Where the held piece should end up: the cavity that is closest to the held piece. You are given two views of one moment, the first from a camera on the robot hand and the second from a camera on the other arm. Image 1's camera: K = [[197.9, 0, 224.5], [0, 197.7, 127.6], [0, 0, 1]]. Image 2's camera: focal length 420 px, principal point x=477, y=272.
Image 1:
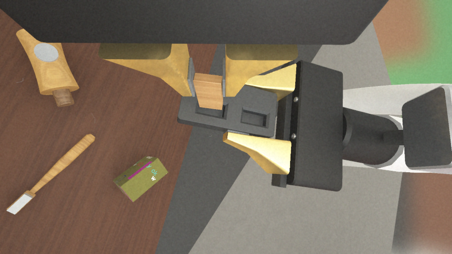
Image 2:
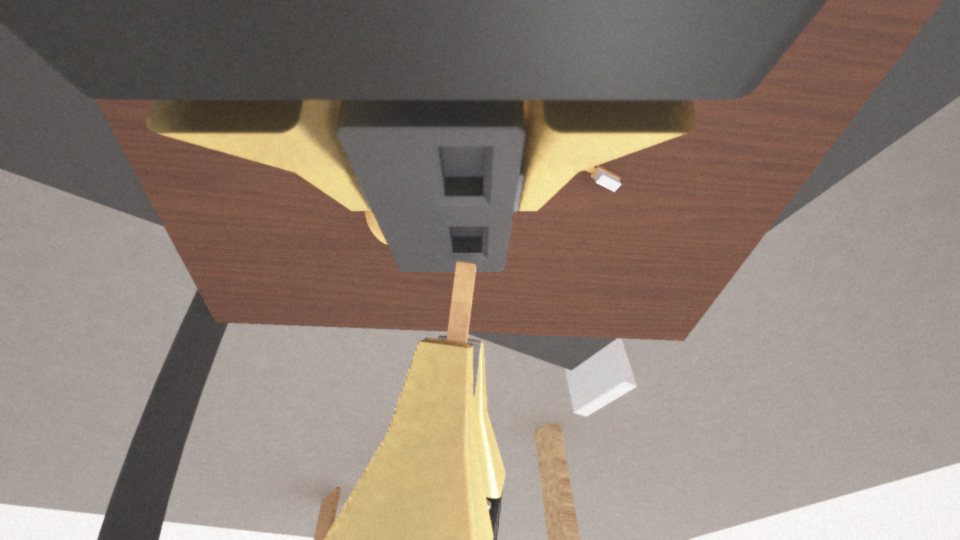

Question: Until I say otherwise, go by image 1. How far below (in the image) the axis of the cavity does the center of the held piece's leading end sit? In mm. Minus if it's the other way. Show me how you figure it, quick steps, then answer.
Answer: Tip at x=211, y=105, cavity at x=212, y=107
Gap along the axis ≈ 6.6 mm
Pushed straight in, it lands at x=209, y=107
Its miss has a component of 0.1 px up in the image
Scale that way ≈ 1.19 px/mm
Offset = 0.1 / 1.19 = 0.1 mm
Answer: -0.1
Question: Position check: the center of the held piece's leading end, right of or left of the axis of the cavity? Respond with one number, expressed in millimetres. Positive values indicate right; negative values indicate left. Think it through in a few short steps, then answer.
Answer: Tip at x=211, y=105, cavity at x=212, y=107
Gap along the axis ≈ 6.6 mm
Pushed straight in, it lands at x=209, y=107
Its miss has a component of 2.4 px left
Scale that way ≈ 1.22 px/mm
Offset = 2.4 / 1.22 = 2.0 mm
Answer: -2.0
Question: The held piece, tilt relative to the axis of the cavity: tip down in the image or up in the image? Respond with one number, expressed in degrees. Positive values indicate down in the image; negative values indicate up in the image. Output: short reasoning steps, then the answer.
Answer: Tip at x=211, y=105
30 mm back along its center line: x=208, y=83
If it were straight, that would be at x=220, y=91
The difference has a component of 7.1 px up in the image
At about 1.48 px/mm, that's 7.1 / 1.48 = 4.8 mm
Its tail end leans asin(4.8 / 30) = 9° that way, so its tip points down in the image
Answer: 9
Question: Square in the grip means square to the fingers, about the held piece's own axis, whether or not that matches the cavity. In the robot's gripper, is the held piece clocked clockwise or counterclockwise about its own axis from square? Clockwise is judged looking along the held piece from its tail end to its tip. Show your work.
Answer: Across its tip, its midline runs from x=200, y=103 to x=221, y=106
Square in the fingers, that would run from x=200, y=105 to x=222, y=105
So it's rolled about 8° clockwise
Answer: clockwise
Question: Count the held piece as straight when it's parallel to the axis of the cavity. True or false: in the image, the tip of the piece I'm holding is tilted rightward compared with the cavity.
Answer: True
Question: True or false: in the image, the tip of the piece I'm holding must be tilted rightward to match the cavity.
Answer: False
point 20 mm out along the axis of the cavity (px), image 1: x=217, y=100
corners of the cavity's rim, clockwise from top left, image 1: x=199, y=98, x=226, y=104, x=224, y=117, x=197, y=111
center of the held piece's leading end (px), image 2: x=467, y=264
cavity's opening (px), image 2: x=466, y=244
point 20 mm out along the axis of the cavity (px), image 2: x=465, y=301
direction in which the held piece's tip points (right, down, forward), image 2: [0.12, -0.99, 0.10]
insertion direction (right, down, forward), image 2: [0.00, -0.93, 0.37]
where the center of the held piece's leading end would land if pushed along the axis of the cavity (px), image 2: x=467, y=247
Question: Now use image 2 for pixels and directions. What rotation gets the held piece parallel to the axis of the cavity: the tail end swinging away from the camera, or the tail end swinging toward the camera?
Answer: toward
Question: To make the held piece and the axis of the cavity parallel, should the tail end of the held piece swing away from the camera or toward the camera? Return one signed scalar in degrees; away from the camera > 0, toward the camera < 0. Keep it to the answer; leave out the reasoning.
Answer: -16
